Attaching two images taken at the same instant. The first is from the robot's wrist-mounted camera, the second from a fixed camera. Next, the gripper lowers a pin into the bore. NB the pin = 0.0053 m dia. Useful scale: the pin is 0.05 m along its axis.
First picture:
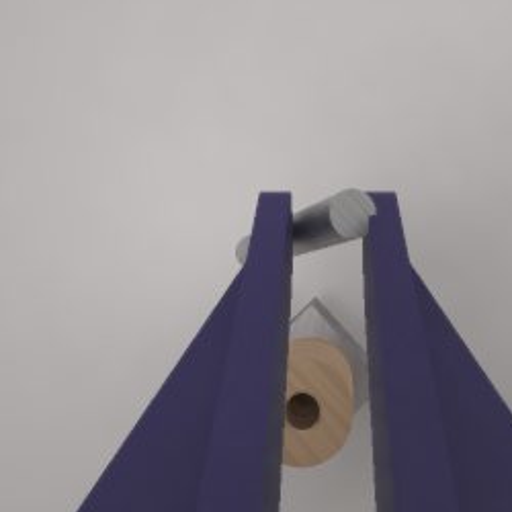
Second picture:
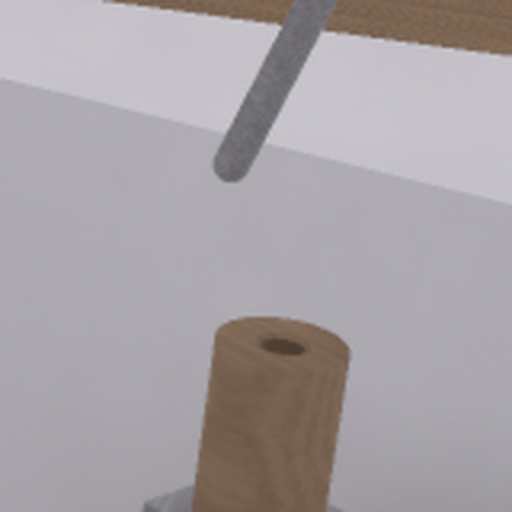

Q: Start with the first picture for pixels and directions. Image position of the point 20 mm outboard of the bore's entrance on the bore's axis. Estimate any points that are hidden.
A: (293, 446)
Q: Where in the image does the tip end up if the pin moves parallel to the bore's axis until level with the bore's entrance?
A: (256, 250)
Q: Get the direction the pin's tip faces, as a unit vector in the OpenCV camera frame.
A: [-0.32, 0.29, 0.90]
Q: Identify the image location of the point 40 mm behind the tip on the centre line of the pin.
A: (323, 224)
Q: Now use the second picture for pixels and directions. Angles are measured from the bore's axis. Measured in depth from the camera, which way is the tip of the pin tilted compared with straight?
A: Toward the camera
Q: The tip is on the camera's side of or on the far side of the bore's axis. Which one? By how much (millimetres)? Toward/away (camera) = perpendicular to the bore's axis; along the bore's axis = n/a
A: far side, 27 mm
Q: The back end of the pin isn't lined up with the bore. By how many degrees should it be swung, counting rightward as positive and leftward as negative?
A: -19°
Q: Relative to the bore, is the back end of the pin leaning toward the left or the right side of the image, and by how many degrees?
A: Toward the right side, 19 degrees
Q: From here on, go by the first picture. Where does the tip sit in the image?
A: (248, 253)
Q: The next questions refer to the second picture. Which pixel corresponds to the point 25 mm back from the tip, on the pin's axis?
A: (305, 22)
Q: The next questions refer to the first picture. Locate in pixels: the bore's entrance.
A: (302, 412)
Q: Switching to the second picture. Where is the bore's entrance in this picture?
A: (282, 343)
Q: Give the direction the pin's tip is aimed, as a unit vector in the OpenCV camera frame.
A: [-0.46, 0.88, 0.16]
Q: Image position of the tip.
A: (223, 180)
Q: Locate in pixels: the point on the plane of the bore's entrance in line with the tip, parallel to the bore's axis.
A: (212, 260)
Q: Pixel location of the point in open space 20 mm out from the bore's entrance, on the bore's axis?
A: (303, 201)
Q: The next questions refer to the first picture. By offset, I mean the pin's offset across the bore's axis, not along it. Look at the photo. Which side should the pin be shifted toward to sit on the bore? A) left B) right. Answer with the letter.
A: B
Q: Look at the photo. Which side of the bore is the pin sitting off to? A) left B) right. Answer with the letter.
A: A
